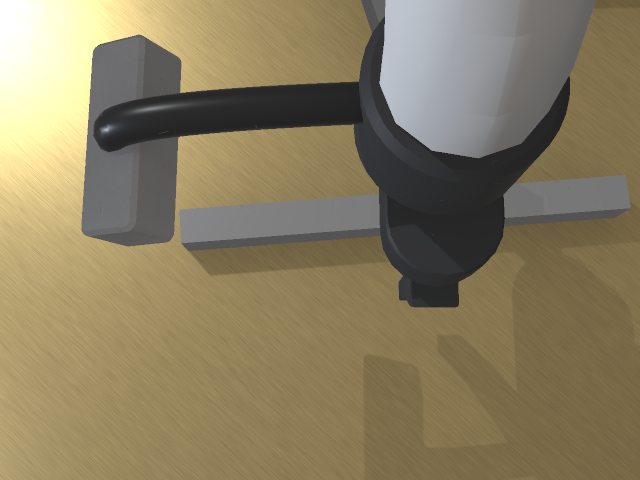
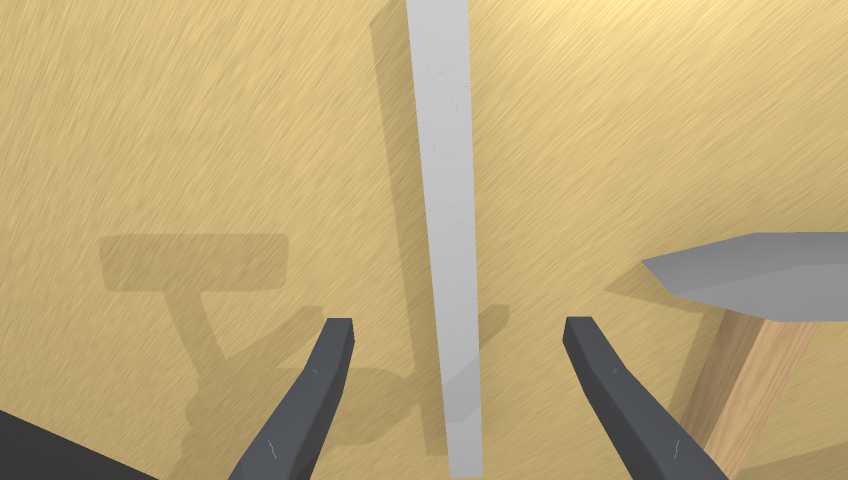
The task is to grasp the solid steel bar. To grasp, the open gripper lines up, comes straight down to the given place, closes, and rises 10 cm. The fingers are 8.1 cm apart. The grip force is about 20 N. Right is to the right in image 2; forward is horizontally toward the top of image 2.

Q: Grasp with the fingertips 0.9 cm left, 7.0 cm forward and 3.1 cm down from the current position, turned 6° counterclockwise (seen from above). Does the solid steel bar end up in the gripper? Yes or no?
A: No
